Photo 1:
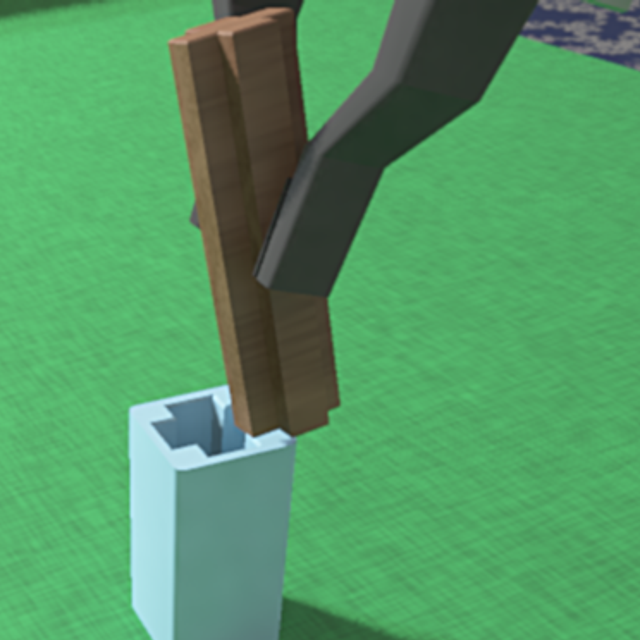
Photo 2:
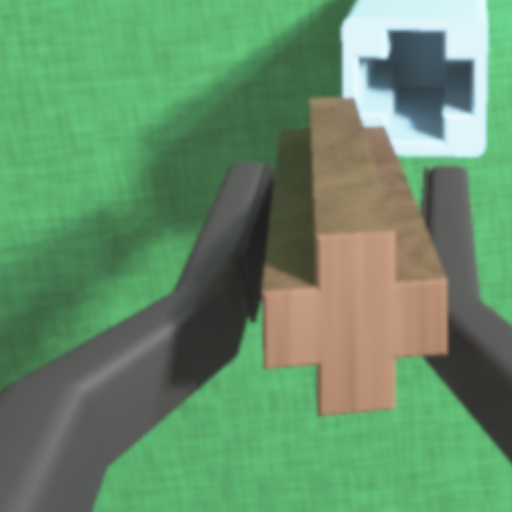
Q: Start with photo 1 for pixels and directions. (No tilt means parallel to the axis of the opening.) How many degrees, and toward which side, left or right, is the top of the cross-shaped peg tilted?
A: 12 degrees, left

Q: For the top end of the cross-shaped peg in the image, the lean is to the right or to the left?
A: left

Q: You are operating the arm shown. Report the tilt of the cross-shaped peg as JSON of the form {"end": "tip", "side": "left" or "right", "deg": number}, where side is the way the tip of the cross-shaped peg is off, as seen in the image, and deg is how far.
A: {"end": "tip", "side": "right", "deg": 12}

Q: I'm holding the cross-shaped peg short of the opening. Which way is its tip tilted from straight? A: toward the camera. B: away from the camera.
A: A

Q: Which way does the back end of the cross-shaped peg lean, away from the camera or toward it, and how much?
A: Away from the camera, 6 degrees.

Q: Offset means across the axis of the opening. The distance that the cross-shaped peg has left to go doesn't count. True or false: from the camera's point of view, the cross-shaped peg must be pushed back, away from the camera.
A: True

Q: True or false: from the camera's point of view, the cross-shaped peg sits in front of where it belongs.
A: True

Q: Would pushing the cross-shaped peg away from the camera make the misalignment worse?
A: No

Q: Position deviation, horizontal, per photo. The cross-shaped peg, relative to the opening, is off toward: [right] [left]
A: Right
